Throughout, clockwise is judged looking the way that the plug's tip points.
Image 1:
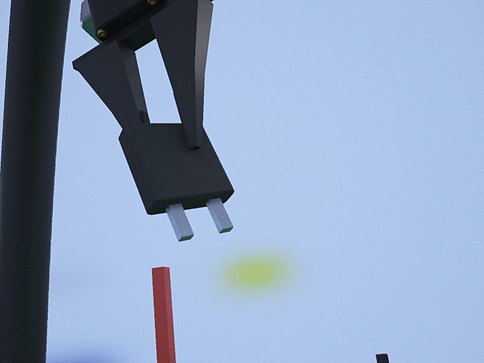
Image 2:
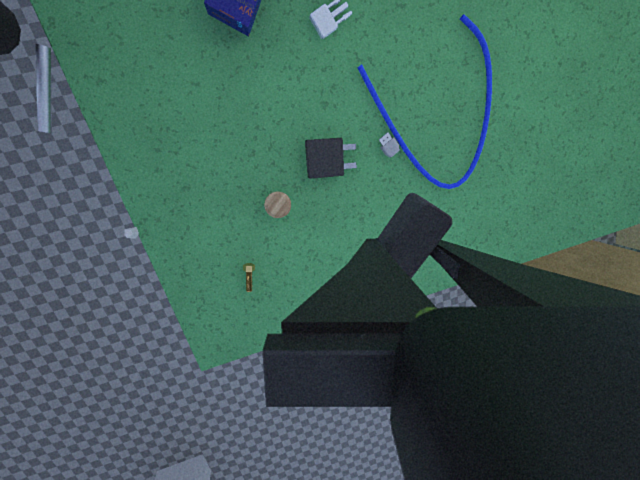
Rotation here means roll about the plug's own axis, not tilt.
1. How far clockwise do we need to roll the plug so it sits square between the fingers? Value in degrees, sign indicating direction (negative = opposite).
-31
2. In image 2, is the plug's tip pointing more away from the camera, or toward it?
away
